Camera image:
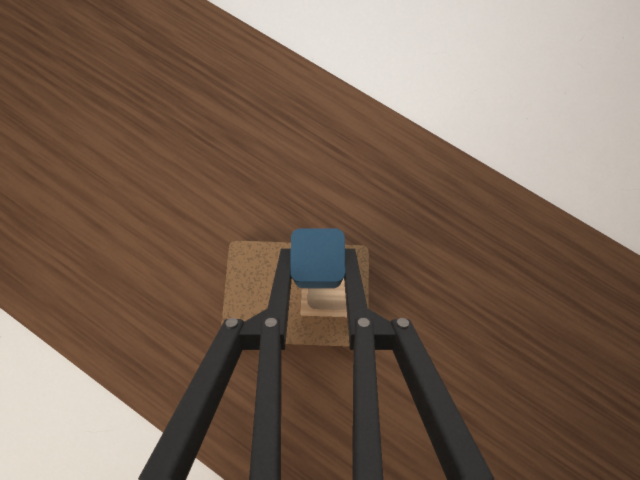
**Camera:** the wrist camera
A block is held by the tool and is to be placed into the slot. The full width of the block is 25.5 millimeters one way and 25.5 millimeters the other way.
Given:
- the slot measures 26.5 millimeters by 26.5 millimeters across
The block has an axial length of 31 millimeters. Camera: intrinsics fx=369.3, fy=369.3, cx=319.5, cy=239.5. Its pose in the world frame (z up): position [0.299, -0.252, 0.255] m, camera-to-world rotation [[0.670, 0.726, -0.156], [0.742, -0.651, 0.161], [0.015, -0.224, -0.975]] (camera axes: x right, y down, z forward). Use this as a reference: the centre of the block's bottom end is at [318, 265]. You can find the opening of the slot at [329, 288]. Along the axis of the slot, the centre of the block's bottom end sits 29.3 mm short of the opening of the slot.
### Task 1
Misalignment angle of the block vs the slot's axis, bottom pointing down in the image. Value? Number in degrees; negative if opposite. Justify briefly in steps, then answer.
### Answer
Bottom at [318, 265]
30 mm back along its center line: [317, 255]
If it were straight, that would be at [318, 255]
The difference has a component of 0.1 px up in the image
At about 2.09 px/mm, that's 0.1 / 2.09 = 0.0 mm
Its tail end leans asin(0.0 / 30) = 0° that way
Answer: 0
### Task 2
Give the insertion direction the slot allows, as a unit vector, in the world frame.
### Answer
[0.00, 0.00, -1.00]
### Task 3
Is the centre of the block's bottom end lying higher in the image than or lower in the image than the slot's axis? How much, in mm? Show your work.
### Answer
Bottom at [318, 265], slot at [329, 288]
Gap along the axis ≈ 29.3 mm
Pushed straight in, it lands at [317, 272]
Its miss has a component of 15.5 px up in the image
Scale that way ≈ 1.6 px/mm
Offset = 15.5 / 1.6 = 9.7 mm
Answer: higher, 9.7 mm
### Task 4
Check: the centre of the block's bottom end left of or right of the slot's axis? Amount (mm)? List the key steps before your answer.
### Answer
Bottom at [318, 265], slot at [329, 288]
Gap along the axis ≈ 29.3 mm
Pushed straight in, it lands at [317, 272]
Its miss has a component of 11.6 px left
Scale that way ≈ 1.6 px/mm
Offset = 11.6 / 1.6 = 7.2 mm
Answer: left, 7.2 mm
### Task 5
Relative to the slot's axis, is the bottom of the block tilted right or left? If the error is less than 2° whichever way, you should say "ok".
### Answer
ok
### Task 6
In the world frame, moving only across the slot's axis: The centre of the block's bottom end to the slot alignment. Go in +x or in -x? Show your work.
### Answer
Move right ≈ 7.3 mm, along [0.67, 0.74, 0.00]
Move down in the image ≈ 9.7 mm, along [0.74, -0.67, 0.00]
x: 7.3 × 0.67 + 9.7 × 0.74 = 12.1 mm
Answer: +x
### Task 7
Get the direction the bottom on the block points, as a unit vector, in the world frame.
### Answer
[0.01, 0.01, -1.00]
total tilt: 1°
